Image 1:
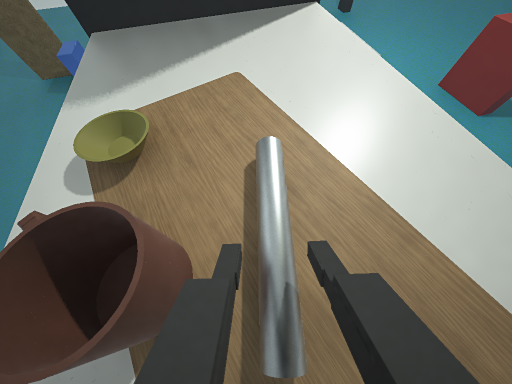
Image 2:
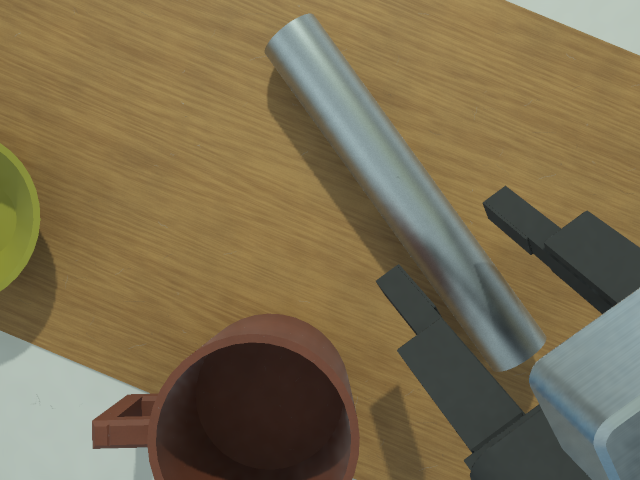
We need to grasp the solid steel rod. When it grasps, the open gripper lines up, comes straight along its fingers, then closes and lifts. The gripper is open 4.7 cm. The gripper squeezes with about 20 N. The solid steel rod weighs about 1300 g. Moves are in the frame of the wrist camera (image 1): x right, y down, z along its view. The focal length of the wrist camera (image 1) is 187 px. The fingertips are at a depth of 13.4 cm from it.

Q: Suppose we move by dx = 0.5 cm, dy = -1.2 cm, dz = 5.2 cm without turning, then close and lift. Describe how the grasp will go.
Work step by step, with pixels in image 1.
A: Open fingertips: (250, 222) and (297, 220)
Their height above the table: 1.0 cm
Way in: clear.
The fingers overlap it by 3.7 cm from their tips.
Width at the pads: 3.1 cm
Once gripped, the pads press on it head-on.
Weight: about 1300 g
Center of mass: (274, 226)
The pads can hold that.
Answer: It's held firmly, and lifts cleanly.
